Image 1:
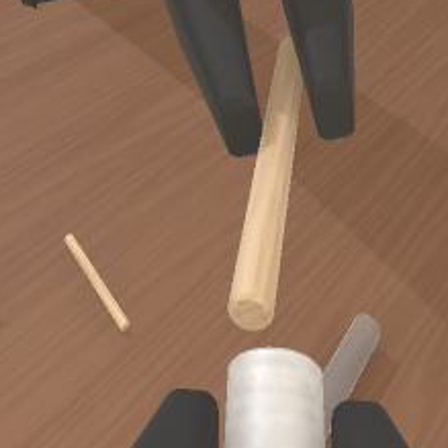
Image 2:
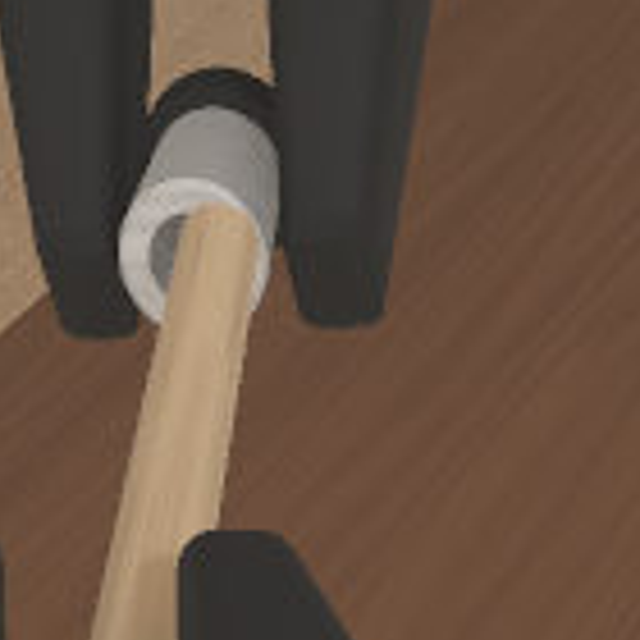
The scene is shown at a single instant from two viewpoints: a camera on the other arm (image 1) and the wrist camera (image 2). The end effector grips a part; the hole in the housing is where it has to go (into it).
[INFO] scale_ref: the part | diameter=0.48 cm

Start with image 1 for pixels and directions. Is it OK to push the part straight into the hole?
Not yet. Swing the part's tail end 6° left and 20° to the near side, pivoting on its tip. Move the part 3 mm right and 2 mm to the far side. Then slide it straight in.
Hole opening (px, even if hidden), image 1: [275, 367]
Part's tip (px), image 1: [249, 315]
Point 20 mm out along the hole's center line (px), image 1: [276, 184]
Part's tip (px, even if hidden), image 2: [221, 232]
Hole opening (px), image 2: [191, 259]
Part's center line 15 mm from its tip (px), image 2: [185, 424]
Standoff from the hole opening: 4 mm
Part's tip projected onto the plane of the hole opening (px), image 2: [227, 214]
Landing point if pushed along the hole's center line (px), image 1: [248, 354]

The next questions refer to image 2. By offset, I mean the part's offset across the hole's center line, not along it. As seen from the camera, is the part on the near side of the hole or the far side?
near
